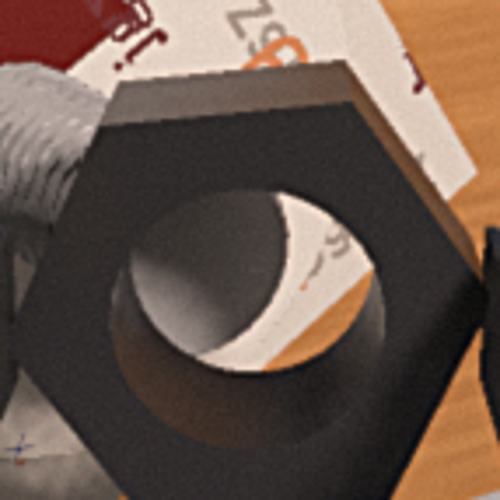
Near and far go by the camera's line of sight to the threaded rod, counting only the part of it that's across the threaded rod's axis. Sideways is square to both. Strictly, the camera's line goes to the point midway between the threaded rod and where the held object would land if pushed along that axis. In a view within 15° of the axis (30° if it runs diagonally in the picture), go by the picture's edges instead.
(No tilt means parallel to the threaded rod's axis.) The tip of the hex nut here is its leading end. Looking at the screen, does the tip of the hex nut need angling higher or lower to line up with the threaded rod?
Lower
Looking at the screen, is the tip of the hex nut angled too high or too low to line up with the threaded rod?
Too high
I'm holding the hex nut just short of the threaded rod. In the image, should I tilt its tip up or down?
Down
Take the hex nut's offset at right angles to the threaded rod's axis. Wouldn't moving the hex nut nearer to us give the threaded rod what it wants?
No
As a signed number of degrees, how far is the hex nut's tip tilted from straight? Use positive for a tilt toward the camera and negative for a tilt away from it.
-25.0°
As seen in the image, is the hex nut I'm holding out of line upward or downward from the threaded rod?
upward
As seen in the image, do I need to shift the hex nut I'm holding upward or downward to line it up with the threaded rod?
downward
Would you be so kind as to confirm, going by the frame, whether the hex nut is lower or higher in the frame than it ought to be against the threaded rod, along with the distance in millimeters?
Higher, 3.1 mm
